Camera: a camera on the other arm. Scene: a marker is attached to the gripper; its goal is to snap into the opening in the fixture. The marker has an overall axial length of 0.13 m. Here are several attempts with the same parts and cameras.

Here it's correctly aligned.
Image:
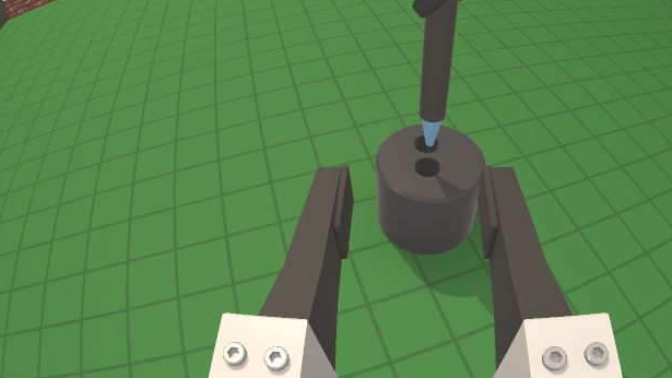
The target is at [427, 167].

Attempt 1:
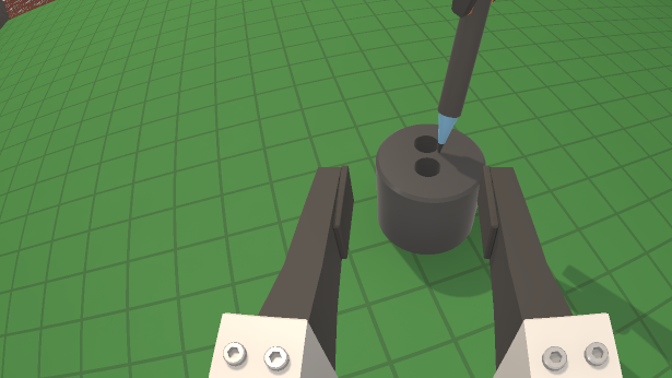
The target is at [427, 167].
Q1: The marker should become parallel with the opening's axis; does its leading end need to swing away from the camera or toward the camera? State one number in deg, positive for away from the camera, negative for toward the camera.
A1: +12
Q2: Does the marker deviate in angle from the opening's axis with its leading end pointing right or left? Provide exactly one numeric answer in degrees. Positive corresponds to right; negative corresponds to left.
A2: -7
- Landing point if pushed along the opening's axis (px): [438, 152]
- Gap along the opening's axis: 0 mm

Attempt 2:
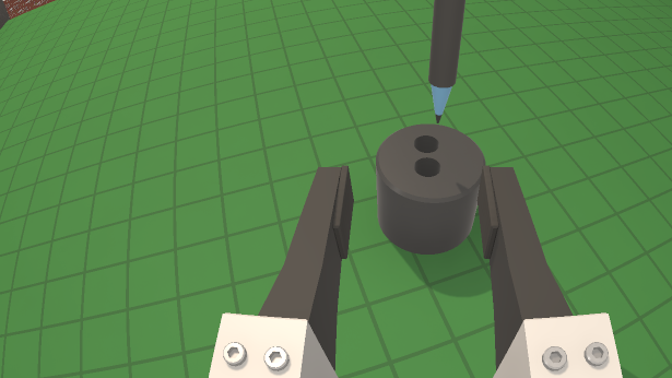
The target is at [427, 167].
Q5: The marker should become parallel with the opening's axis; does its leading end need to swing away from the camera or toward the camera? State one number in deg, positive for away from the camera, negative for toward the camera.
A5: 0
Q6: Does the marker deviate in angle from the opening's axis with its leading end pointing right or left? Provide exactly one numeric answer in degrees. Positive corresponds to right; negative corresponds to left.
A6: 0
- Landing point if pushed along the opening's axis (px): [433, 161]
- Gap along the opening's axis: 26 mm

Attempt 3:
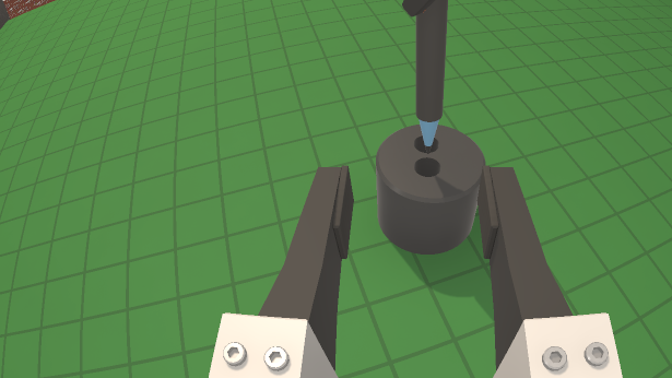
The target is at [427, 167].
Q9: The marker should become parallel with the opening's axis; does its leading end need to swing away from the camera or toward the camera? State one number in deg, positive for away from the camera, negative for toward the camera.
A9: +1
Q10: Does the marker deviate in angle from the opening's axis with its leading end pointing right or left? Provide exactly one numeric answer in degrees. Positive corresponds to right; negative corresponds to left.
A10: +2
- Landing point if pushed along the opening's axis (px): [426, 167]
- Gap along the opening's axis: 10 mm

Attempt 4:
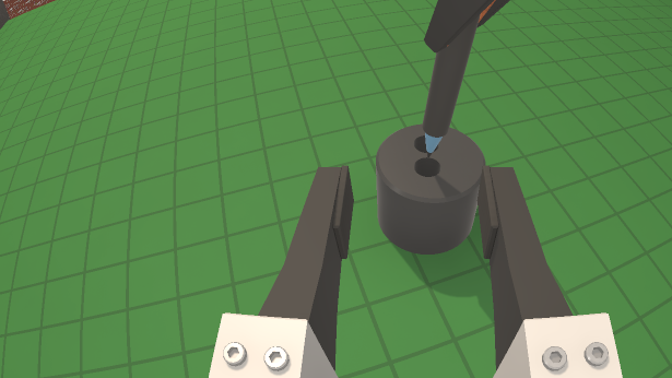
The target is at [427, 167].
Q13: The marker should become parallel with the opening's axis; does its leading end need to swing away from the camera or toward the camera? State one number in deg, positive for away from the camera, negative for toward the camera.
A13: -11
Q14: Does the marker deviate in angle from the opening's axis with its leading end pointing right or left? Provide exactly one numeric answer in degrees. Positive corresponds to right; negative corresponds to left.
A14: -5
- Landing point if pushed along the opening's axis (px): [427, 167]
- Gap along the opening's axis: 7 mm

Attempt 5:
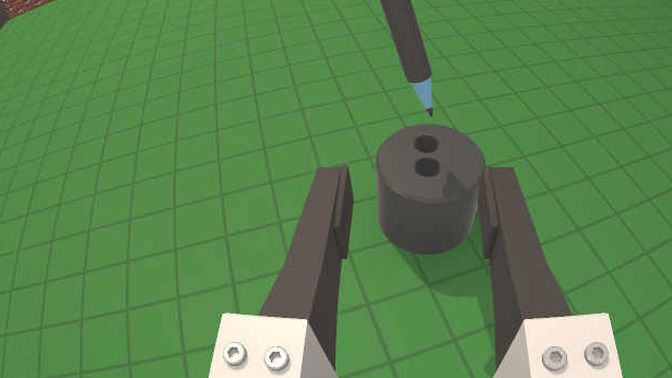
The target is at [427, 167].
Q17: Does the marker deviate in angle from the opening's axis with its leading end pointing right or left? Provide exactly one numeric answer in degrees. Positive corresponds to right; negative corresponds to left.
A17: +17
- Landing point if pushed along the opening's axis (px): [428, 151]
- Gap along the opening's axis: 24 mm

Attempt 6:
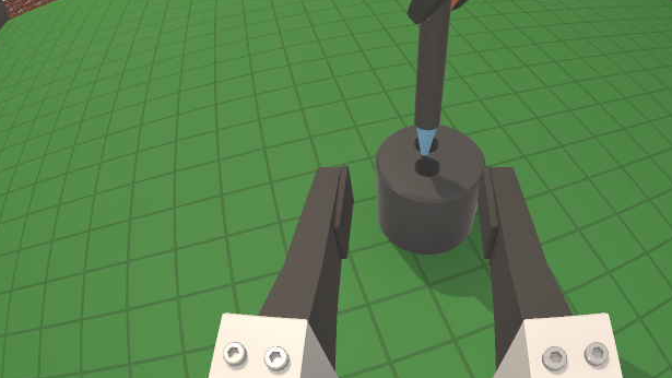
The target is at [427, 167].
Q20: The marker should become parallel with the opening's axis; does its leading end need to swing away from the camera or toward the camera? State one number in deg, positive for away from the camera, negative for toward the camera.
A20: +5
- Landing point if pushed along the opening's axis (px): [423, 167]
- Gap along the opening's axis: 4 mm

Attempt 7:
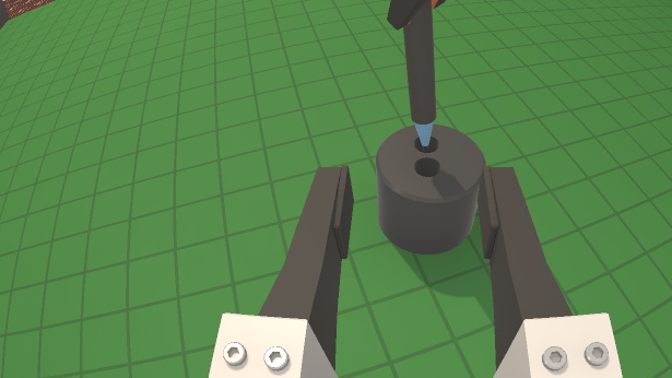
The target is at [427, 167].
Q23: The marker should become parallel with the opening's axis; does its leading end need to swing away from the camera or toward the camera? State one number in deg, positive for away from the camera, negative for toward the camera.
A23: -2
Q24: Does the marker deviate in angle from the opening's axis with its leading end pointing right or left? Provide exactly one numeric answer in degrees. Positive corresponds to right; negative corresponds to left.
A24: +6
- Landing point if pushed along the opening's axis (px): [425, 157]
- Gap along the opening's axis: 4 mm
